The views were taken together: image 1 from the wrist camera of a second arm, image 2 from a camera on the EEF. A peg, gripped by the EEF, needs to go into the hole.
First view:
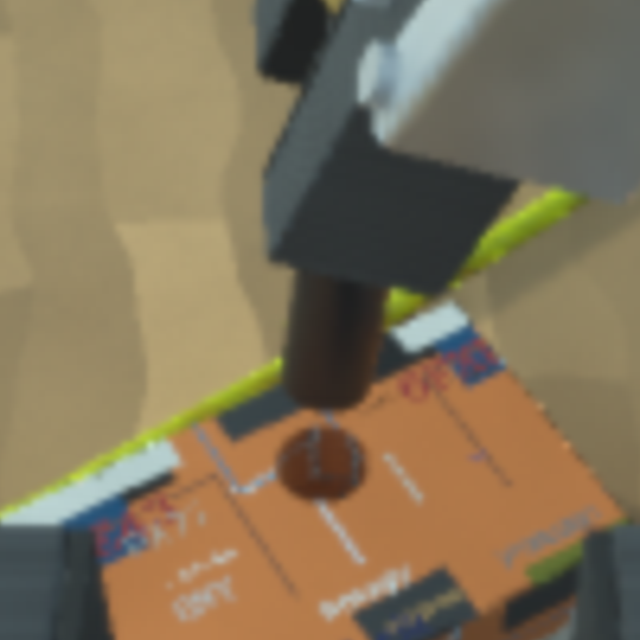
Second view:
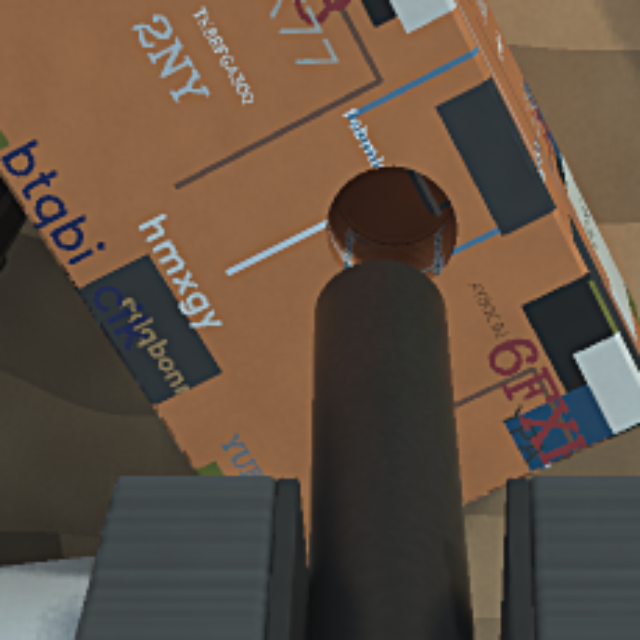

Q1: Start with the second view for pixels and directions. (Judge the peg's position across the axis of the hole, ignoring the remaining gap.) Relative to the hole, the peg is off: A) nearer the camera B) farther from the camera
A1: B
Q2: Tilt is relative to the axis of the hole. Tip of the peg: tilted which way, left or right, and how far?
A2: 3° to the left
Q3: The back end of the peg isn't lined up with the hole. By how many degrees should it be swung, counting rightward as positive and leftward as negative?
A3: -3°
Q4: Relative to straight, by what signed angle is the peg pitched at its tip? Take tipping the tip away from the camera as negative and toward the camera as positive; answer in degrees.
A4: +8°
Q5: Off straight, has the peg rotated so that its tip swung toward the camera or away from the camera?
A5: Toward the camera
